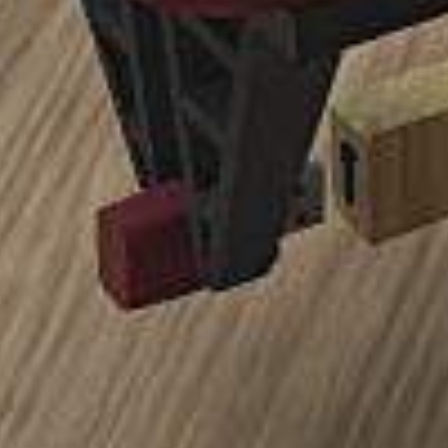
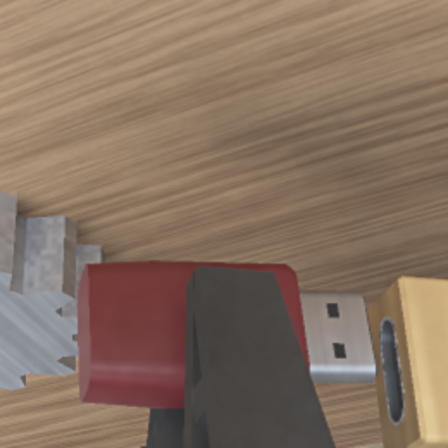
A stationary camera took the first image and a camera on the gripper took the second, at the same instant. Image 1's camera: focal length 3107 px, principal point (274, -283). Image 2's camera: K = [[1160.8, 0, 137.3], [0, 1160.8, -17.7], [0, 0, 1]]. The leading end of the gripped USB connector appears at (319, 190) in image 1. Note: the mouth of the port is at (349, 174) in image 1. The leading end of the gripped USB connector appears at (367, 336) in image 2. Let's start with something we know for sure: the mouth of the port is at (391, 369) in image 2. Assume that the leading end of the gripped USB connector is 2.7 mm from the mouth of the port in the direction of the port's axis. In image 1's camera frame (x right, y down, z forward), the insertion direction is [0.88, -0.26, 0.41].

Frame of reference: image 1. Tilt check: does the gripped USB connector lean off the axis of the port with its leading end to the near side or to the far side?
far side

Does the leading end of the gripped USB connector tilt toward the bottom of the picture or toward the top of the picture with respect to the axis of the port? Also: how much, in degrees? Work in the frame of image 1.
down, 1°

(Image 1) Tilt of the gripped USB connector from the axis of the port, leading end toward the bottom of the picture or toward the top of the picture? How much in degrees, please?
down, 1°

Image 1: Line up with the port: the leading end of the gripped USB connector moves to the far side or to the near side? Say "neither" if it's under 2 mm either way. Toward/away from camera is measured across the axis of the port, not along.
near side

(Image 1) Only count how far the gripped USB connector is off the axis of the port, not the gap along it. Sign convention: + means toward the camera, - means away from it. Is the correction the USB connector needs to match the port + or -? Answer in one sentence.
The correction is +.
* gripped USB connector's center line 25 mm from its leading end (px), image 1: (117, 258)
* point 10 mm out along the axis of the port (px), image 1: (269, 203)
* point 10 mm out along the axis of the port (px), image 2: (285, 362)
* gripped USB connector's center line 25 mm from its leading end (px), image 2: (91, 332)
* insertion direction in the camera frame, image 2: [0.98, 0.12, 0.16]
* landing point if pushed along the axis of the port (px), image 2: (396, 338)
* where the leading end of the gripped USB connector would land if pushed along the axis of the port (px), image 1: (341, 182)
